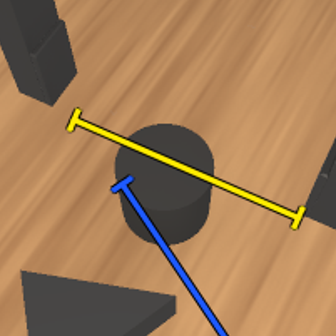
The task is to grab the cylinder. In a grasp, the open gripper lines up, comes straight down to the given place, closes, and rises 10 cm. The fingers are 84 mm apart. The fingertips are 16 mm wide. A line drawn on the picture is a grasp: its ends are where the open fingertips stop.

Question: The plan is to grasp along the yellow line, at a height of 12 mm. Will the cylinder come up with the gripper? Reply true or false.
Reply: true
